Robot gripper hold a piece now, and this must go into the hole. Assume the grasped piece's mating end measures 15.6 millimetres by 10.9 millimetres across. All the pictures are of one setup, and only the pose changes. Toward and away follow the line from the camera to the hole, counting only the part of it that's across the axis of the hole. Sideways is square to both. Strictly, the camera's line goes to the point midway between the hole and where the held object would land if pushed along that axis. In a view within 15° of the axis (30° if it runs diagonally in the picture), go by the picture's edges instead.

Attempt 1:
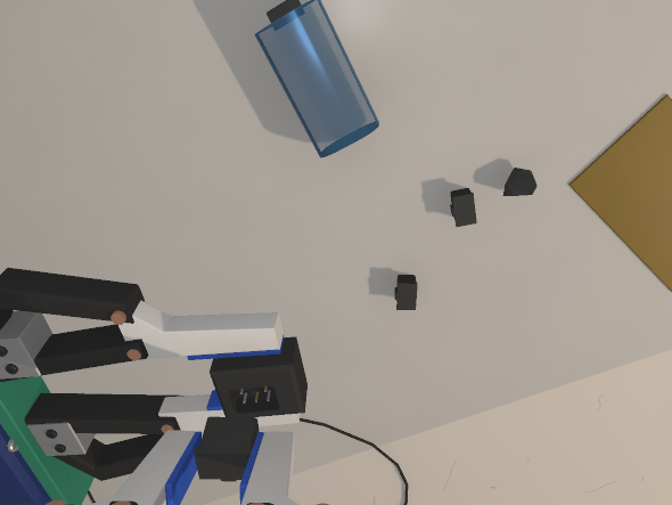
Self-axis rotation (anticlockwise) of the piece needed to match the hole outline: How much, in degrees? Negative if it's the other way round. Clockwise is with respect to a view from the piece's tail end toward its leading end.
7.9
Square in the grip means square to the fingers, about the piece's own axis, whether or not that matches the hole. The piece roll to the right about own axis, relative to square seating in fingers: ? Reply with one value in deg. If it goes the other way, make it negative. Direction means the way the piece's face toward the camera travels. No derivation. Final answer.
0.0
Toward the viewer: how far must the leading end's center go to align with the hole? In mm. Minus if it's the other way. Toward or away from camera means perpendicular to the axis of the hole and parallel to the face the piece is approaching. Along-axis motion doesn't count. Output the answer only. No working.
-3.2
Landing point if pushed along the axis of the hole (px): [242, 390]
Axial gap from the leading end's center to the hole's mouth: 17.2 mm

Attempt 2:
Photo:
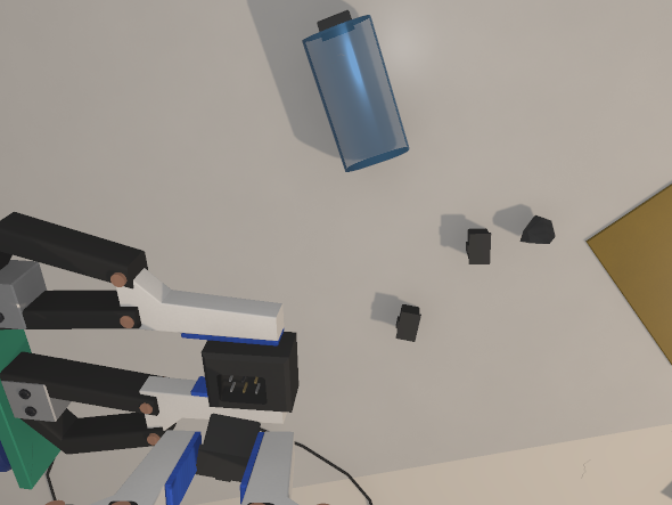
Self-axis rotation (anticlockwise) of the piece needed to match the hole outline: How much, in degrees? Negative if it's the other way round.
14.2
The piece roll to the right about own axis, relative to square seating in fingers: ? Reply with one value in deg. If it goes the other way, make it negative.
14.2
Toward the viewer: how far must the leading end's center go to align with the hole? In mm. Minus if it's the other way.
5.4
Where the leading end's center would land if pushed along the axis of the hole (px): [243, 403]
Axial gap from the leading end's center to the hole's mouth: 12.4 mm
